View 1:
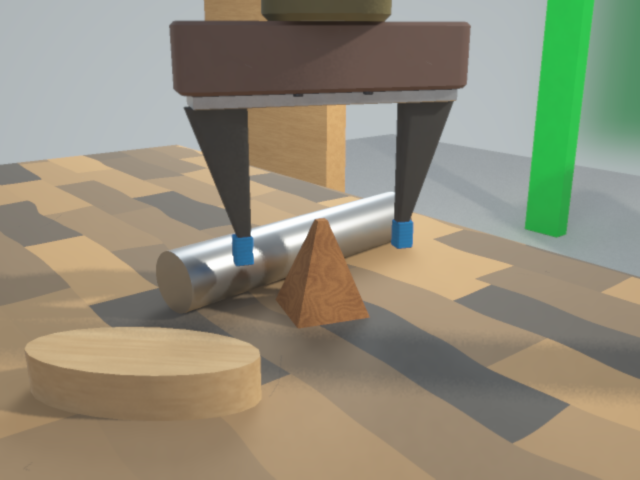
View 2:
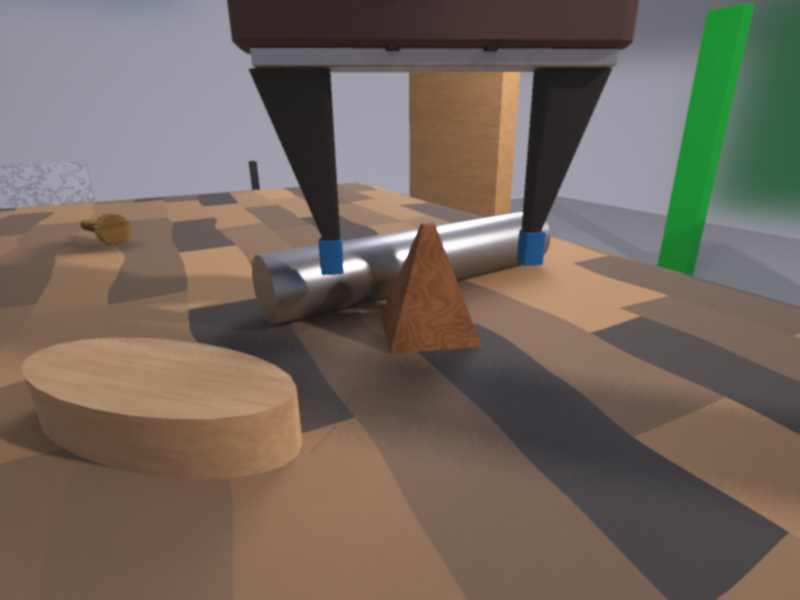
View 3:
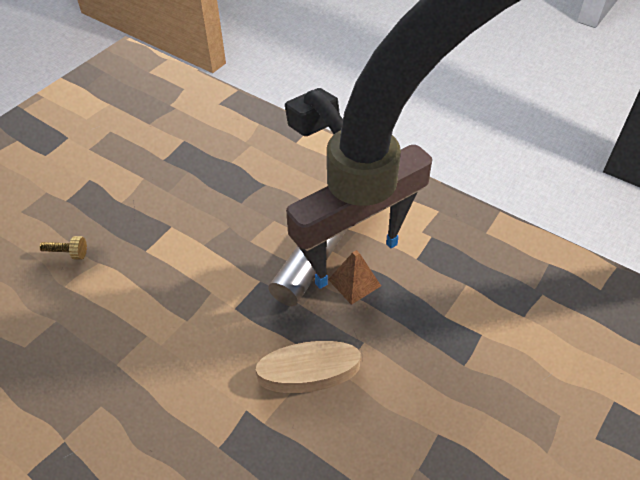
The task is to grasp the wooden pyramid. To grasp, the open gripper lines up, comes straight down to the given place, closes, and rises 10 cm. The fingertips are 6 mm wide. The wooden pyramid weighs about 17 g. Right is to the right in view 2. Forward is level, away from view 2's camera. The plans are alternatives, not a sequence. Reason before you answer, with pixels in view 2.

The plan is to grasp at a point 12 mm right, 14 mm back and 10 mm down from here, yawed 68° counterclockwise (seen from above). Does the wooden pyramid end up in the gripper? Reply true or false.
Open fingertips: [449, 340] and [475, 272]
Their height above the table: 20 mm
Way in: clear.
The fingers overlap it by 4 mm from their tips.
They meet a corner or a slope.
That's too steep for friction to hold.
Answer: false

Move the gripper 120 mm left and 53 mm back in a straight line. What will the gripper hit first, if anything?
Path of the gripper's tip: [433, 267] to [73, 320]
Height above the table: 30 mm to 30 mm
After 33 mm, a finger hits the wooden pyramid at [453, 271].
Answer: The wooden pyramid

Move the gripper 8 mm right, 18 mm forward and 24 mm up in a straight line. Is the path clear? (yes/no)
Path of the gripper's tip: [433, 267] to [448, 203]
Height above the table: 30 mm to 54 mm
Nothing is in the way.
Answer: yes

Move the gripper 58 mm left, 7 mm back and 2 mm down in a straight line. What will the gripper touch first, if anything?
Path of the gripper's tip: [433, 267] to [295, 277]
Height above the table: 30 mm to 28 mm
After 31 mm, a finger hits the wooden pyramid at [450, 269].
Answer: The wooden pyramid

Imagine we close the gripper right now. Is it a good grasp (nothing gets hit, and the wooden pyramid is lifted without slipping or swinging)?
Open fingertips: [343, 271] and [519, 263]
Their height above the table: 30 mm
Way in: clear.
The fingers overlap it by 19 mm from their tips.
Width at the pads: 17 mm
Once gripped, the pads press on it about 20° from head-on.
Weight: about 17 g
Center of mass: [427, 301], 0 mm horizontally from the middle of where it's gripped
The pads can hold that.
Answer: Yes.

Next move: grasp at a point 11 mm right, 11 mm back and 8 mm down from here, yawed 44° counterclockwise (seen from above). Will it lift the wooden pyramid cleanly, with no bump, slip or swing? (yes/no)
Open fingertips: [402, 322] and [504, 270]
Their height above the table: 22 mm
Way in: clear.
The fingers overlap it by 5 mm from their tips.
They meet a corner or a slope.
That's too steep for friction to hold.
Answer: no
